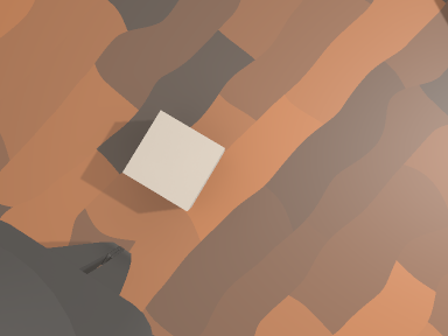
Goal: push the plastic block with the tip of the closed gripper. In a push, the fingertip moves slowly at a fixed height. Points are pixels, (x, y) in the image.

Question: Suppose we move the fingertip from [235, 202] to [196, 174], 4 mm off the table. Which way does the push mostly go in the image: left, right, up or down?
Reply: left

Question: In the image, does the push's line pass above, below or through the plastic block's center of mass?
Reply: Through it

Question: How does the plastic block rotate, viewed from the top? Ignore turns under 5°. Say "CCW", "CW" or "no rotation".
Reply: no rotation
